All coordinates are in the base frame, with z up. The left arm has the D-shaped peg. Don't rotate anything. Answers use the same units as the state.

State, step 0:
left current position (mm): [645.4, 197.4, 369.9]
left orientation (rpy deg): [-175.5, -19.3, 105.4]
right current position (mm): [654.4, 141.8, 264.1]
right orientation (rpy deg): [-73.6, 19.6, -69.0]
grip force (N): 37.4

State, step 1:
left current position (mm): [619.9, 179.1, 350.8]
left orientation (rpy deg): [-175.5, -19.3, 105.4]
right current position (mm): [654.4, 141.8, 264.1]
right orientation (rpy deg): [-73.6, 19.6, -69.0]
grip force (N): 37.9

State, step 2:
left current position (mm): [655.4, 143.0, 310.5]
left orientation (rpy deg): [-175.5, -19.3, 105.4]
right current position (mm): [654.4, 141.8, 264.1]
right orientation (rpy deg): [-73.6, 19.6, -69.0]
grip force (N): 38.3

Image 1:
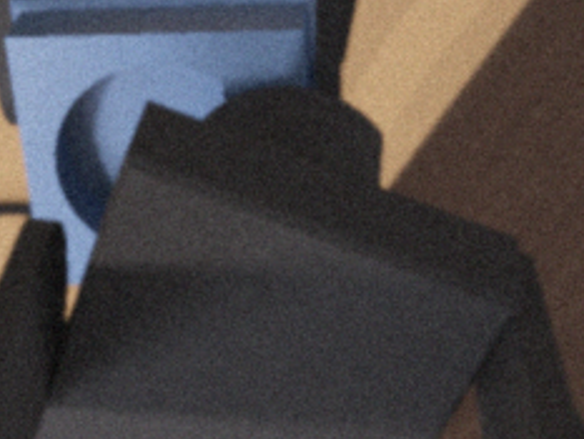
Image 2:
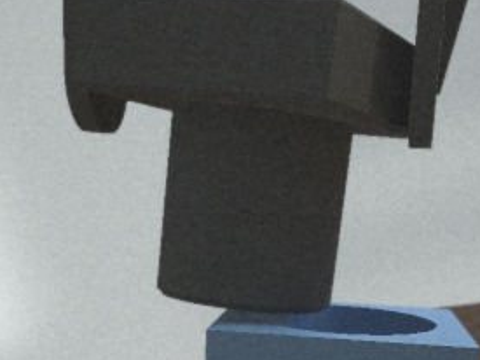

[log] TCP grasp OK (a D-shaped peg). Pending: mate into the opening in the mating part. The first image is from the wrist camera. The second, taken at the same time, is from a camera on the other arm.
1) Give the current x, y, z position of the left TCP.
[655.4, 143.0, 310.5]

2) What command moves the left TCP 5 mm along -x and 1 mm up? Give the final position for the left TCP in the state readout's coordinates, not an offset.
[650.4, 143.0, 311.5]
